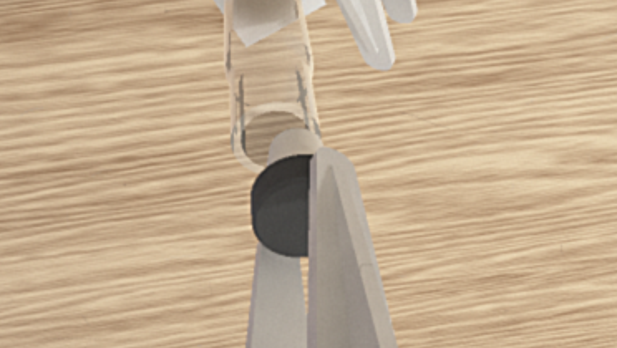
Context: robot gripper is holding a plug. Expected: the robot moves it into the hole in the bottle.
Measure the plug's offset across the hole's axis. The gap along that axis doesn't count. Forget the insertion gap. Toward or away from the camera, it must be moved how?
Toward the camera
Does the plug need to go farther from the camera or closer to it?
Closer to the camera, by 3.4 mm.
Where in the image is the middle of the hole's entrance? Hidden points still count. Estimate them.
(276,140)
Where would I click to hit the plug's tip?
(296,150)
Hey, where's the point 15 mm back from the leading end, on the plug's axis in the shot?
(301,186)
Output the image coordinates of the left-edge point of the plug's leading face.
(269,153)
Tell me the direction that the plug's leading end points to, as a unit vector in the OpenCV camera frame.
[-0.14, -0.58, 0.81]
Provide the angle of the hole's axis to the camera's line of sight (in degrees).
35
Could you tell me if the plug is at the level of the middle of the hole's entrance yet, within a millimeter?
Yes
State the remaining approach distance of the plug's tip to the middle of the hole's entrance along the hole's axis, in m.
0.0006 m
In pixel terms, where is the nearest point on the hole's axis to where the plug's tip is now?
(276,141)
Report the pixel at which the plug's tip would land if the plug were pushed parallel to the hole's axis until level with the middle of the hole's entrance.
(296,148)
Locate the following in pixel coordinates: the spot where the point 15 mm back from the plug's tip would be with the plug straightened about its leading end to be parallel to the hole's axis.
(301,186)
